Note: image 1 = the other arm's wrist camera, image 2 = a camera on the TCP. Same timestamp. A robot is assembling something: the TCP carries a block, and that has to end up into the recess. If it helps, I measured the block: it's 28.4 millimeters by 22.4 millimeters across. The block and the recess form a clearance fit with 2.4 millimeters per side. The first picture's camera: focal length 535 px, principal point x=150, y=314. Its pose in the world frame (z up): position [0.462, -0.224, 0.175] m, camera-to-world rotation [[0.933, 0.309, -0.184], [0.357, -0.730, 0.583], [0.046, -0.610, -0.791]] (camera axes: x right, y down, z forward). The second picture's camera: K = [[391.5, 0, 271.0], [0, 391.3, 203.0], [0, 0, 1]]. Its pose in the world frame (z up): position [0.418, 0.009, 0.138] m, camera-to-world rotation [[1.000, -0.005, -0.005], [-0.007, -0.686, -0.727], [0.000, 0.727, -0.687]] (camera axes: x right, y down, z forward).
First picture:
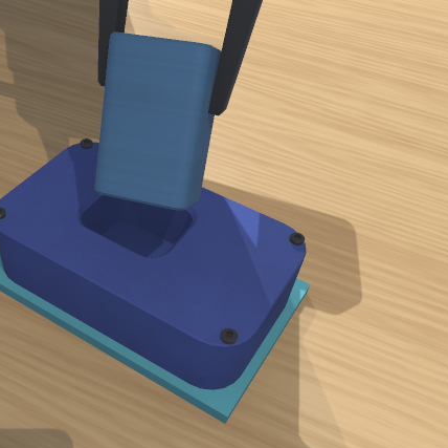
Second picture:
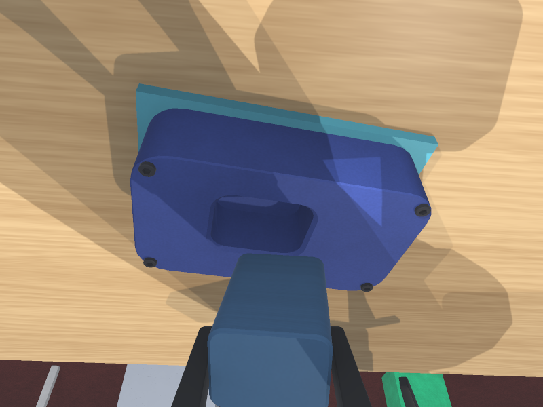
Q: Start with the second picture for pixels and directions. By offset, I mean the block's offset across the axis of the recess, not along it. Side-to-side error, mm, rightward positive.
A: 6.6 mm
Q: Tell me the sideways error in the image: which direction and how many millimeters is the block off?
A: Right, 6.6 mm
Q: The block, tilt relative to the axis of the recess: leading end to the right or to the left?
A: right
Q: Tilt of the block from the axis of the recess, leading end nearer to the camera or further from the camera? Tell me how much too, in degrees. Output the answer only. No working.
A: further, 30°
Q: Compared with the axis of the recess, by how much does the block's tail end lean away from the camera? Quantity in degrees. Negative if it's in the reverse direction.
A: -30
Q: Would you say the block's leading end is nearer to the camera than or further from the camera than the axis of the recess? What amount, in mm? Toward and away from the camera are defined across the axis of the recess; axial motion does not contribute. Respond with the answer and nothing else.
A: further, 8.5 mm
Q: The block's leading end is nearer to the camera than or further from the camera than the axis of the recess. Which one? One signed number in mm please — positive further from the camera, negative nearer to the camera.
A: 8.5
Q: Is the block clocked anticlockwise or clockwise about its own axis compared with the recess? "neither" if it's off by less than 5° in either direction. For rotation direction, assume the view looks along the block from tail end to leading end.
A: anticlockwise
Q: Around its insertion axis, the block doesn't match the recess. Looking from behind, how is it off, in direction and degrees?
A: Counter-clockwise by 12°
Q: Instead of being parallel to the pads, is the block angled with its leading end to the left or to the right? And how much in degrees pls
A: right, 5°
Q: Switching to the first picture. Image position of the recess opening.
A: x=137, y=215
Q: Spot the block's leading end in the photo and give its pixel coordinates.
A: x=148, y=197
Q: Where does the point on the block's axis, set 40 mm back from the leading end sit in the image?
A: x=168, y=51
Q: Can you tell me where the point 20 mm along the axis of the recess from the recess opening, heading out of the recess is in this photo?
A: x=138, y=166
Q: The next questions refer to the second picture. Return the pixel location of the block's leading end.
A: x=279, y=285
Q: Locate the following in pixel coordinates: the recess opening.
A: x=260, y=229
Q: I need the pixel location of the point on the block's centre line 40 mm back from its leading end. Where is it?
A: x=269, y=368
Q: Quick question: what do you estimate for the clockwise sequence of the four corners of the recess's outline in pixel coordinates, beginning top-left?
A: x=216, y=195, x=318, y=210, x=297, y=258, x=208, y=247
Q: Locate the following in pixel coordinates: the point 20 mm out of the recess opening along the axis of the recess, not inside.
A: x=259, y=279
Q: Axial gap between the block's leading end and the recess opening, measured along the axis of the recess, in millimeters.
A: 16.7 mm
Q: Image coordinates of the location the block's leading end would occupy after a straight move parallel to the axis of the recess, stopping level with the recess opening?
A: x=279, y=244
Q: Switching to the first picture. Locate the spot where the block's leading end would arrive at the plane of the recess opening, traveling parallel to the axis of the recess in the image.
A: x=145, y=237
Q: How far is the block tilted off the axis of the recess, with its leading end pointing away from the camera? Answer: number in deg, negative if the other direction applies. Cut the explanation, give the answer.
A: -30
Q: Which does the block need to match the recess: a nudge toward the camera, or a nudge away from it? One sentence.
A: It needs a nudge away from the camera.
